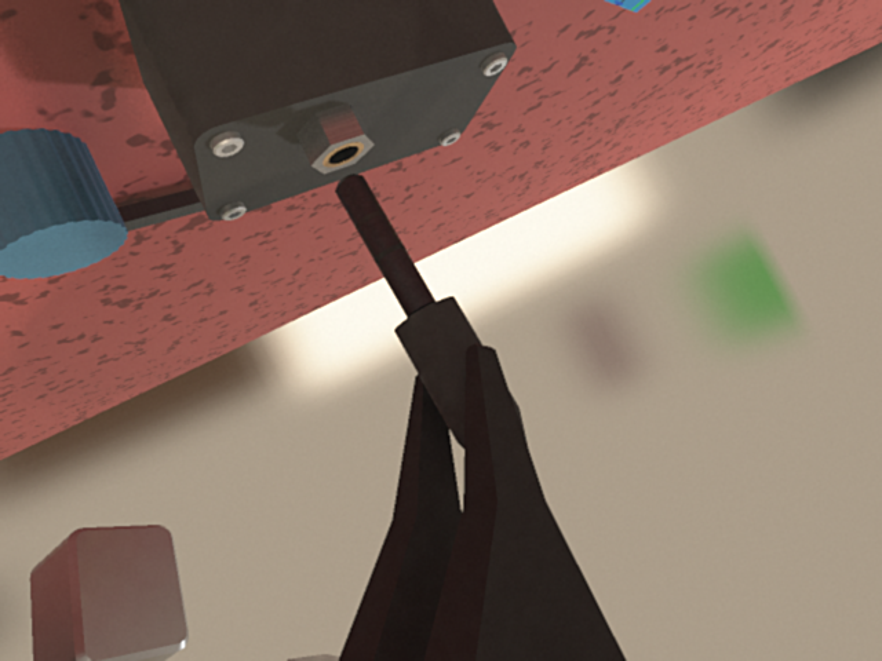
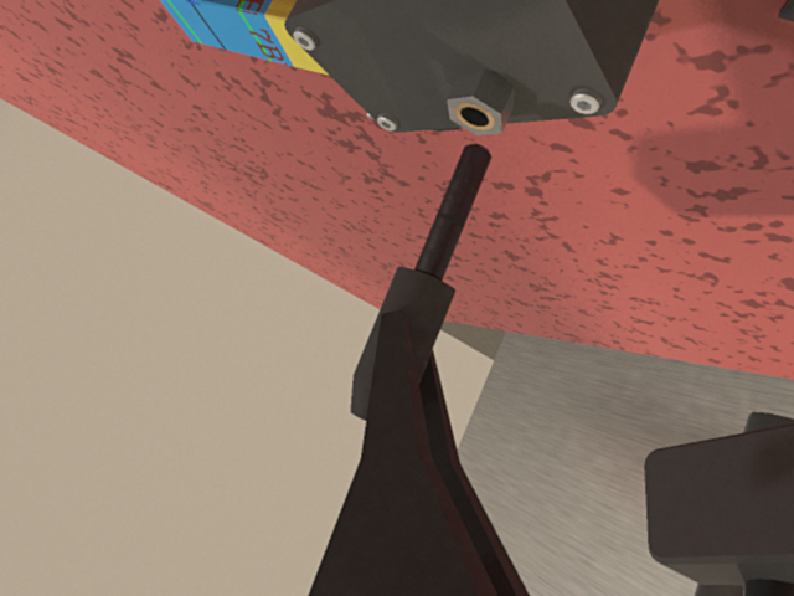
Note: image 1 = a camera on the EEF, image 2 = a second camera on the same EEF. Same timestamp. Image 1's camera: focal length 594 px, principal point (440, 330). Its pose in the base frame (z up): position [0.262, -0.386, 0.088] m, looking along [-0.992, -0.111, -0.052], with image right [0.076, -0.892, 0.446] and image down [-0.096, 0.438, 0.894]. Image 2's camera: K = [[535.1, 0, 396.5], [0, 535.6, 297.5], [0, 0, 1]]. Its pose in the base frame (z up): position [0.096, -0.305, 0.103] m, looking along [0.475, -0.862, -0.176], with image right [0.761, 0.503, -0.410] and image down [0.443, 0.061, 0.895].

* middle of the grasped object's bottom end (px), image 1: (347, 180)
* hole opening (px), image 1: (343, 154)
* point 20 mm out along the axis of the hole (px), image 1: (387, 244)
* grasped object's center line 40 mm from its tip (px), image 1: (451, 360)
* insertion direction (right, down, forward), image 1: [-0.45, -0.89, 0.05]
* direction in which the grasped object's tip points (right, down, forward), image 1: [-0.50, -0.86, 0.12]
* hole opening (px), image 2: (474, 116)
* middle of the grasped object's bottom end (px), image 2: (479, 148)
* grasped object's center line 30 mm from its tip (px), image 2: (426, 279)
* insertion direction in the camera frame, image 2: [0.41, -0.89, 0.18]
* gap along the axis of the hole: 6.3 mm
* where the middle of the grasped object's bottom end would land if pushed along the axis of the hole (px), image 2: (490, 124)
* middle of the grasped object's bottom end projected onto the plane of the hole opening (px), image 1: (333, 152)

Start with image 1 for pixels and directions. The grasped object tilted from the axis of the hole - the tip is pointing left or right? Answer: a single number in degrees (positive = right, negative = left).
-3

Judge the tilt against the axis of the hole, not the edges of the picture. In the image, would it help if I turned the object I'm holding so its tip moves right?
Yes

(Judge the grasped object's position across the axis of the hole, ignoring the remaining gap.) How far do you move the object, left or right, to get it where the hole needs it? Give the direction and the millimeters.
1.6 mm right

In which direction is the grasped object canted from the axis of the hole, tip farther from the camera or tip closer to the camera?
farther

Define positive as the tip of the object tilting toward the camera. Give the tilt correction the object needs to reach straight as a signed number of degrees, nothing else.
4

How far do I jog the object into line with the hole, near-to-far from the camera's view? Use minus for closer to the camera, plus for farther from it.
+3.4 mm

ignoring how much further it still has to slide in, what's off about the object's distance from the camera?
it's too close

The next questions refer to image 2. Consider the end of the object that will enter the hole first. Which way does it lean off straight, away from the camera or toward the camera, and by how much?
Toward the camera, 5°

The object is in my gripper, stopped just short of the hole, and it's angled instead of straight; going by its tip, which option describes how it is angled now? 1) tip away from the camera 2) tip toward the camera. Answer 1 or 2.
2
